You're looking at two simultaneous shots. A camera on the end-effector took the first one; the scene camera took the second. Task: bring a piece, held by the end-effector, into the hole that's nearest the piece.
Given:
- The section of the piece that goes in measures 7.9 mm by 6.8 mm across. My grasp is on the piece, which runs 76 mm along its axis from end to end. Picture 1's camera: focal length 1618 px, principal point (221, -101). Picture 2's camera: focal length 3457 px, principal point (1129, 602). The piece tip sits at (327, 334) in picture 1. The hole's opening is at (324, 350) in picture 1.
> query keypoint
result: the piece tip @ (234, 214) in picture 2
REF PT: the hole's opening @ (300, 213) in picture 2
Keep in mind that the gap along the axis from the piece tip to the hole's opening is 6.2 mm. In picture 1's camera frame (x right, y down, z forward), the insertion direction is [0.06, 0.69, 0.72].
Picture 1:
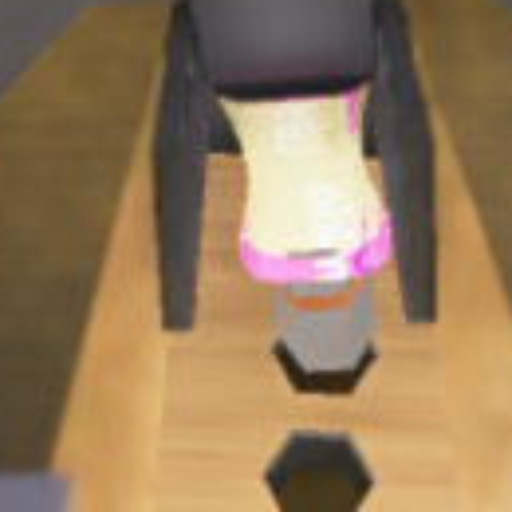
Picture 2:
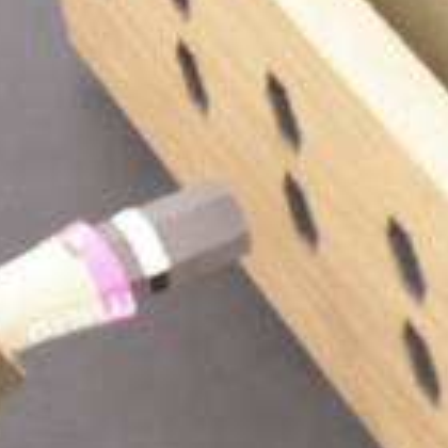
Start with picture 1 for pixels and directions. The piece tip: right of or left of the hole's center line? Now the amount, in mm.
0 mm
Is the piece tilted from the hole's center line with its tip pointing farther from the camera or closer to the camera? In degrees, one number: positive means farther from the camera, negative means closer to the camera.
-5
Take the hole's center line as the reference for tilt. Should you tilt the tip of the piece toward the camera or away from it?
away
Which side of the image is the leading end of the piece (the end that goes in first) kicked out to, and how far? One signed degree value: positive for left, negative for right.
-3°
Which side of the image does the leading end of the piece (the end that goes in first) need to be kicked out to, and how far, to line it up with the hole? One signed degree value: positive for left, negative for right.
3°
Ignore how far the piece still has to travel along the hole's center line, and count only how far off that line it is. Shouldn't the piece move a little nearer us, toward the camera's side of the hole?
No
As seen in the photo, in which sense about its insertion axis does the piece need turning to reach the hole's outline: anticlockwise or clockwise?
clockwise
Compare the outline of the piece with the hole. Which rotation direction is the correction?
Clockwise
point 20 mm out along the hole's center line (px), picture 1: (320, 222)
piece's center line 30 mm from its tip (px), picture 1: (295, 90)
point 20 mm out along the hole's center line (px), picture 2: (98, 276)
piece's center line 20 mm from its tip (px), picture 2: (37, 298)
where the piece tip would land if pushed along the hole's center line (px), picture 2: (296, 195)
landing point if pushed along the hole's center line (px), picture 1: (329, 371)
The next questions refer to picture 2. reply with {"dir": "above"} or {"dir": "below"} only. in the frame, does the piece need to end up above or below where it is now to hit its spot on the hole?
{"dir": "below"}
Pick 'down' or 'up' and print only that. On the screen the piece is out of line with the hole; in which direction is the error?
up
